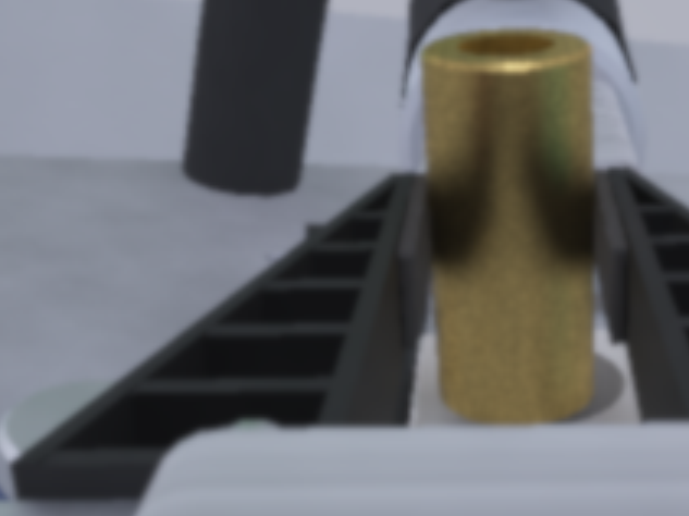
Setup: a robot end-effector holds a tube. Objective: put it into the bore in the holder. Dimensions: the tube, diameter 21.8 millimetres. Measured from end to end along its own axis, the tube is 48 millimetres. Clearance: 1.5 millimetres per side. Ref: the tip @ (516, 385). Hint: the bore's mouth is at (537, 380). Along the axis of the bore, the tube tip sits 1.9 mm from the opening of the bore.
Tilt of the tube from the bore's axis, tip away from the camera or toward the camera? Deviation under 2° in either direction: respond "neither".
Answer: neither
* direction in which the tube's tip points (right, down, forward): [0.04, 0.94, 0.34]
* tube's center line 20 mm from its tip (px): (512, 252)
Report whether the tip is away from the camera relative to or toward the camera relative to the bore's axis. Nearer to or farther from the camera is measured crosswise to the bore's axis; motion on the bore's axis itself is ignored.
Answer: toward
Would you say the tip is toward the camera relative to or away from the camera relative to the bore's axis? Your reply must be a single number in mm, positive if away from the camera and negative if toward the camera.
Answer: -5
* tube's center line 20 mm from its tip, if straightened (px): (513, 252)
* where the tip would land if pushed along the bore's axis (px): (516, 397)
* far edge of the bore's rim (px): (536, 342)
